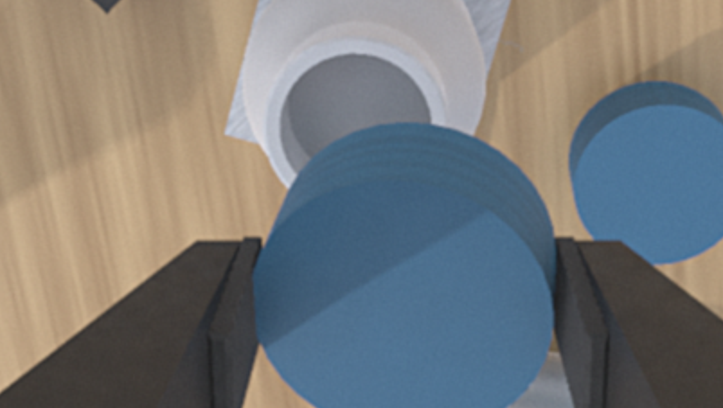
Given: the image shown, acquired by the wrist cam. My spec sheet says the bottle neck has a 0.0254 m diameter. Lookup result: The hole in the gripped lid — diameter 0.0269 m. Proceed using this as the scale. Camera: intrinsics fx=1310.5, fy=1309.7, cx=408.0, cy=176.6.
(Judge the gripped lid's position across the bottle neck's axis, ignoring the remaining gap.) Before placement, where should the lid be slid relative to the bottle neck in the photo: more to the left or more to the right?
It should be slid more to the left.
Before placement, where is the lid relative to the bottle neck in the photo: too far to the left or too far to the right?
It's too far to the right.
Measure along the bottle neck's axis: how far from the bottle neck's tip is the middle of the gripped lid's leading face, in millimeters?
Unclear when looking along the axis: probably 20 to 39 mm. A look from the side would help.
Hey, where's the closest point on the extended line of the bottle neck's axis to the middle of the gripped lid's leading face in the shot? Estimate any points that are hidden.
[344, 194]
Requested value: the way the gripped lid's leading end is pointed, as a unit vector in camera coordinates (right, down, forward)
[0.12, -0.46, 0.88]
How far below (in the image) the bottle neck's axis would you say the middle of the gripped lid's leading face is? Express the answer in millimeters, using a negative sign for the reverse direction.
6.2
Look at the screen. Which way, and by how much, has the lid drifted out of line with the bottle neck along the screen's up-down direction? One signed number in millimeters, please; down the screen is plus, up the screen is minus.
+6.2 mm
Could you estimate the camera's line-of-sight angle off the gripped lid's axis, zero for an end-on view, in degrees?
31 degrees
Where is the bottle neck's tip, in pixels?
[355, 129]
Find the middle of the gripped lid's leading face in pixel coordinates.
[415, 247]
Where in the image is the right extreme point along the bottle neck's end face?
[445, 129]
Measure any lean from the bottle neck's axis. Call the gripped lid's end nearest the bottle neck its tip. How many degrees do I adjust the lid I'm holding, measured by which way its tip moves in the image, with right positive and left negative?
-7°
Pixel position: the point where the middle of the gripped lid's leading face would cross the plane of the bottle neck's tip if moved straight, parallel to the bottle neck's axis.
[414, 173]
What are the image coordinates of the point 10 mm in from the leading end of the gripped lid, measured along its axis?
[404, 295]
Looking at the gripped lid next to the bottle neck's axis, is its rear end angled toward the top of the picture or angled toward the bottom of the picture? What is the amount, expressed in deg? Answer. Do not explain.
down, 13 degrees
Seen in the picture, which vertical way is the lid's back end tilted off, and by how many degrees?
Down, 13°
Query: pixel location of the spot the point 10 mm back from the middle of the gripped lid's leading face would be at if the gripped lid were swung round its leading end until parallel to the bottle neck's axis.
[416, 276]
